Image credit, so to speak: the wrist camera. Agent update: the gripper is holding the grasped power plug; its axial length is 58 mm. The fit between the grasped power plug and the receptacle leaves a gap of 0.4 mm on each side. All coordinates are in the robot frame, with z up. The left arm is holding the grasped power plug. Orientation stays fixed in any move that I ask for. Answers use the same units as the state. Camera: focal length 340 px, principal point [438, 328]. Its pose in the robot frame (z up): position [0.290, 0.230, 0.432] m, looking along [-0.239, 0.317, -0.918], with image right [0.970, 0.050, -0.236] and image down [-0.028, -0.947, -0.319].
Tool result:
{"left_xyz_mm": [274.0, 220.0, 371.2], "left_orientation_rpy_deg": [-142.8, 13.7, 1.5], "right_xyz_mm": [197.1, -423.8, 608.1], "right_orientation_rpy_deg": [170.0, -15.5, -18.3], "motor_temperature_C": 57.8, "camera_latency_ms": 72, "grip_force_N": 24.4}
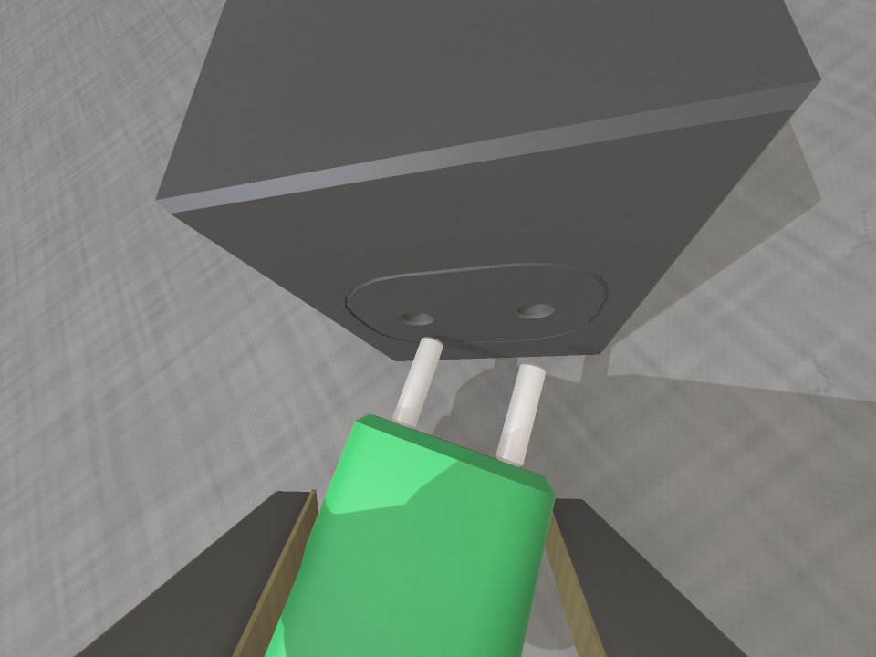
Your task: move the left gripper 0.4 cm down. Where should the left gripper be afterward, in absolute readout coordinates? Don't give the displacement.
[274.0, 220.0, 367.2]

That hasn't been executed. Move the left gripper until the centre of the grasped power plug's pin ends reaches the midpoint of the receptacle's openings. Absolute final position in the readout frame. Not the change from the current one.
[273.8, 223.7, 380.6]
